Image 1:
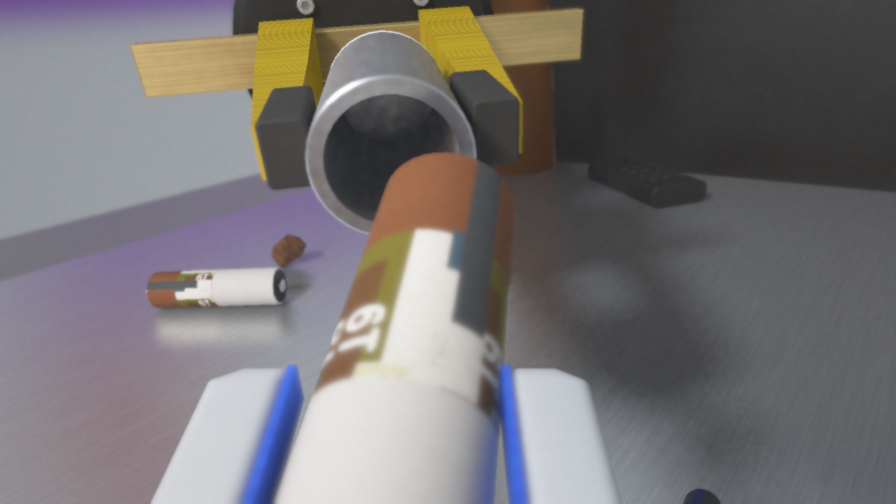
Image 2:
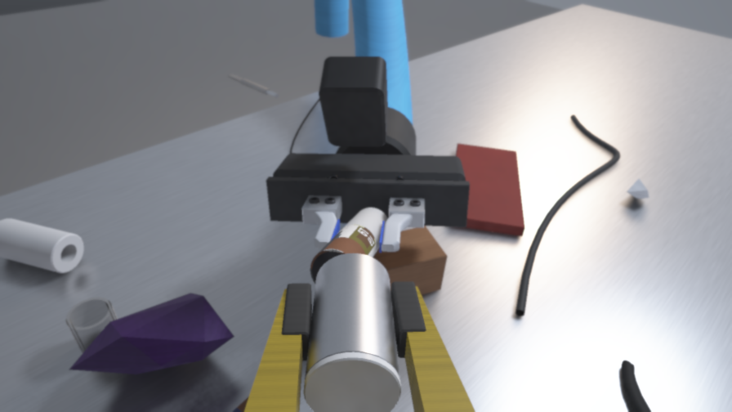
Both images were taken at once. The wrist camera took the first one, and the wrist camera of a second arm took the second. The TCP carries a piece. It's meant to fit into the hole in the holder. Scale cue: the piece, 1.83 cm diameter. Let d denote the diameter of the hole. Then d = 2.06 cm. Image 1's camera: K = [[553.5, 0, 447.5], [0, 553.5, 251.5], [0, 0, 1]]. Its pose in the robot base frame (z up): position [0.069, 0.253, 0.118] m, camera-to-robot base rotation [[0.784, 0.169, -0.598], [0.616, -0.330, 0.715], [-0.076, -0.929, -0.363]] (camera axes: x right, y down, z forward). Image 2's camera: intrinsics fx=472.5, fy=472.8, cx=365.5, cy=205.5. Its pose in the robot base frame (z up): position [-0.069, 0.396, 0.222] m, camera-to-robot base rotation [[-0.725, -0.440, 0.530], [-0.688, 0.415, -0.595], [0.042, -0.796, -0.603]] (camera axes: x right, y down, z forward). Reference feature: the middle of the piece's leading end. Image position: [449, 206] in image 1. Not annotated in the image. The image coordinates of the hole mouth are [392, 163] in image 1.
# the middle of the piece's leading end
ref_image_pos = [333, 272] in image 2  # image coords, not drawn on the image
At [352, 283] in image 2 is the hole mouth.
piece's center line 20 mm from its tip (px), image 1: [426, 318]
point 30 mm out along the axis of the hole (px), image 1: [401, 262]
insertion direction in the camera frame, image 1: [-0.12, -0.48, 0.87]
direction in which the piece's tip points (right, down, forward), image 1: [0.14, -0.69, 0.71]
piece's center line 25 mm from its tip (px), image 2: [350, 251]
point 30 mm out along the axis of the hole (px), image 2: [353, 236]
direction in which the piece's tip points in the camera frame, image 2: [-0.23, 0.23, -0.94]
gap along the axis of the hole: 10 mm
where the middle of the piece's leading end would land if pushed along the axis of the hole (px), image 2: [331, 290]
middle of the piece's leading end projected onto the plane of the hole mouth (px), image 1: [441, 179]
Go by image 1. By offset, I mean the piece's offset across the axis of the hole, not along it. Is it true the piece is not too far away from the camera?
No
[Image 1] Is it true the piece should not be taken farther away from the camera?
Yes
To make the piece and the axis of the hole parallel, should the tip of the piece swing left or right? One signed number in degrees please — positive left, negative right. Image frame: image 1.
17
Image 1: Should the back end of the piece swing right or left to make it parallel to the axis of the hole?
right
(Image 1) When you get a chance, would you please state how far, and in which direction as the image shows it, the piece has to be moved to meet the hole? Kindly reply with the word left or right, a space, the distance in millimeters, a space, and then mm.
left 7 mm
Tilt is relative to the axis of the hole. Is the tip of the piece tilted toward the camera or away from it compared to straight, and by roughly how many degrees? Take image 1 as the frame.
Toward the camera, 13°
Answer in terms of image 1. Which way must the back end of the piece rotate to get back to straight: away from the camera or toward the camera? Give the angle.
Toward the camera, 13°
